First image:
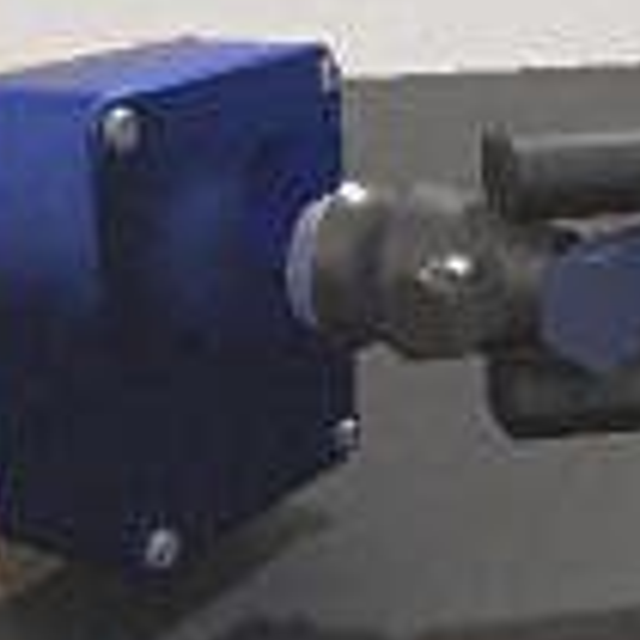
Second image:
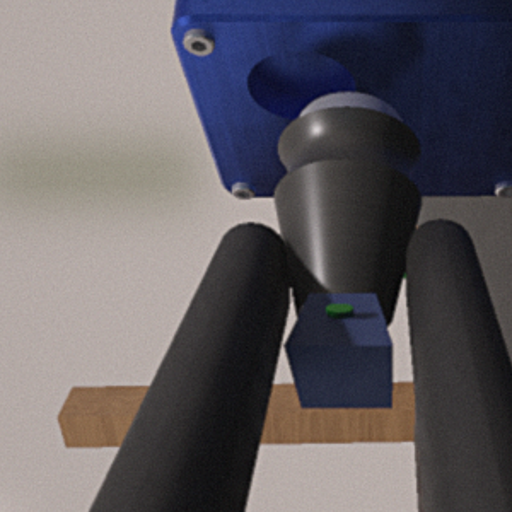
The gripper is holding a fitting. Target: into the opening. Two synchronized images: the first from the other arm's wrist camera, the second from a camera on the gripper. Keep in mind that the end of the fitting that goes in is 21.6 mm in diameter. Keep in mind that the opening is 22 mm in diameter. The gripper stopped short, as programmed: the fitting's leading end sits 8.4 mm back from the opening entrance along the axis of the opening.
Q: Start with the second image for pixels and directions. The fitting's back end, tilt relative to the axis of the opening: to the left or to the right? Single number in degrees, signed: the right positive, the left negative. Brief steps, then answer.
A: Leading end at (350, 126)
50 mm back along its center line: (343, 358)
If it were straight, that would be at (347, 362)
The difference has a component of 4.6 px to the left
At about 5.84 px/mm, that's 4.6 / 5.84 = 0.8 mm
Its back end leans asin(0.8 / 50) = 1° that way, so its leading end points to the right
Answer: -1
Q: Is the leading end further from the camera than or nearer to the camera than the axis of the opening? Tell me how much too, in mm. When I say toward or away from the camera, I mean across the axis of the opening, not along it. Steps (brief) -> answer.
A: The second image: leading end at (350, 126), opening at (301, 88)
The first image: leading end at (322, 264), opening at (282, 197)
Let g be the gap along the axis, d the offset away from the second image's camera, and s the offset to the right in the second image
s ≈ 10.1 mm
In the second image it looks 6.9 mm out along the axis: 0.78 g + 0.63 d - 0.02 s = 6.9
In the first image it looks 7.3 mm out along the axis: 0.82 g - 0.57 d + 0.1 s = 7.3
Solving: g = 8.3 mm, d = 1.0 mm
Answer: 1.0 mm further
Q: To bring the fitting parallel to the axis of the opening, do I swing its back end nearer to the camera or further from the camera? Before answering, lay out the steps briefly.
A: If it were straight, the fitting would be seen about 53° from end-on
It's seen about 51° from end-on
Its back end leans 53 - 51 = 2° nearer to the camera, so its leading end points further from the camera
Answer: Further
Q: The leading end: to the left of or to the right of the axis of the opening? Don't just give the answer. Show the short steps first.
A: Leading end at (350, 126), opening at (301, 88)
Gap along the axis ≈ 8.4 mm
Pushed straight in, it lands at (351, 93)
Its miss has a component of 49.8 px to the right
Scale that way ≈ 4.91 px/mm
Offset = 49.8 / 4.91 = 10.1 mm
Answer: Right
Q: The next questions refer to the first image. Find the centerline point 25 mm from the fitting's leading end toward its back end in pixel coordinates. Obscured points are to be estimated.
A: (461, 276)
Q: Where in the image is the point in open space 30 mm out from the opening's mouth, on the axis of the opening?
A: (442, 211)
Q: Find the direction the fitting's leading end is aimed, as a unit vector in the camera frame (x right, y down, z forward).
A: [-0.85, -0.11, 0.51]
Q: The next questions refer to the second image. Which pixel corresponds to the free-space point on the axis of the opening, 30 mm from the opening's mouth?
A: (295, 215)
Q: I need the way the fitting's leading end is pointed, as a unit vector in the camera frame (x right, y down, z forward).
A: [-0.01, -0.87, 0.49]
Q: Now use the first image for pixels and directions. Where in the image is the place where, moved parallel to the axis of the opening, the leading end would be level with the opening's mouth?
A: (280, 259)
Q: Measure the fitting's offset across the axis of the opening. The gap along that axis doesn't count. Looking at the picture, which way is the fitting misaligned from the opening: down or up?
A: Down
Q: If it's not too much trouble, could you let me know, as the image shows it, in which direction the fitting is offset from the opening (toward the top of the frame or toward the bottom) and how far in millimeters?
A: Toward the bottom of the frame, 10.1 mm
